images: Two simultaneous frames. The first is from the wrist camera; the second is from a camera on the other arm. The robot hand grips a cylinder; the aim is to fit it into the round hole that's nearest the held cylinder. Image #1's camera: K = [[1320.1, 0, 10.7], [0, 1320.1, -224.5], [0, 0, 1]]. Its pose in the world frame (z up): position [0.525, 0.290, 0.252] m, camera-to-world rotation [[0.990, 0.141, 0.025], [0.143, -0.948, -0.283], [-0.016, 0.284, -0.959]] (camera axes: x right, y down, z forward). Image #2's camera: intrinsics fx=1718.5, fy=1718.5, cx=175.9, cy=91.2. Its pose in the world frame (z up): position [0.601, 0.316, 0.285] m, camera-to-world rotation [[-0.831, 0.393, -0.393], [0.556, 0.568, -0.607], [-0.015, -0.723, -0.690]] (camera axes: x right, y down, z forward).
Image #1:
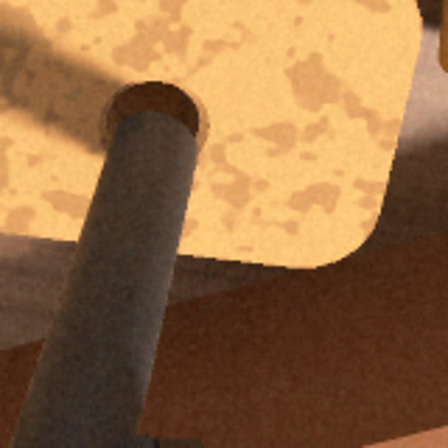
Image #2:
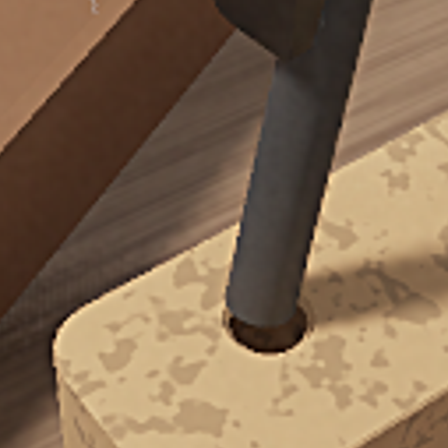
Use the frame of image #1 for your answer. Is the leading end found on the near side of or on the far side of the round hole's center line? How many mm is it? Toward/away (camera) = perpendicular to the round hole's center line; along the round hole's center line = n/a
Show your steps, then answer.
Image #1: leading end at (155, 146), round hole at (153, 127)
Image #2: leading end at (259, 305), round hole at (268, 318)
Let g be the gap along the axis, d the offset away from image #1's camera, and s the offset to the right in image #1
s ≈ -0.1 mm
In image #1 it looks 1.4 mm out along the axis: 0.53 g + 0.85 d = 1.4
In image #2 it looks -0.9 mm across the axis (right is positive): -0.82 d - 0.57 s = -0.9
Solving: g = 0.8 mm, d = 1.2 mm
So: far side, 1.2 mm
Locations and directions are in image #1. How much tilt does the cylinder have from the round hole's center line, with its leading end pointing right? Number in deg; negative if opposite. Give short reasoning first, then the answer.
Leading end at (155, 146)
20 mm back along its center line: (105, 326)
If it were straight, that would be at (184, 329)
The difference has a component of 77.8 px left
At about 16.47 px/mm, that's 77.8 / 16.47 = 4.7 mm
Its rear end leans asin(4.7 / 20) = 14° that way, so its leading end points right
So: 14
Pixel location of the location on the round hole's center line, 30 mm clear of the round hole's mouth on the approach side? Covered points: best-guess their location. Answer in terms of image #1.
(202, 429)
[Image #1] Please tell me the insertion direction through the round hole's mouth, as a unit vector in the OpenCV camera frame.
[0.02, -0.28, 0.96]
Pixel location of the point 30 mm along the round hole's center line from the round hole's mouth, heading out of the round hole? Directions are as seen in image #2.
(277, 73)
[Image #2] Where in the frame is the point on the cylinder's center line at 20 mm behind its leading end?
(301, 124)
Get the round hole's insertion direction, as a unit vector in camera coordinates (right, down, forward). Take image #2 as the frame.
[0.02, 0.72, 0.69]
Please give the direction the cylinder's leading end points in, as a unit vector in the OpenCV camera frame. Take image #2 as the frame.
[-0.15, 0.82, 0.55]
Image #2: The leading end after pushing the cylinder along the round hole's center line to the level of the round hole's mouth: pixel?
(259, 311)
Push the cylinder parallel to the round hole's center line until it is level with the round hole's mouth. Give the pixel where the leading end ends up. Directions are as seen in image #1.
(154, 140)
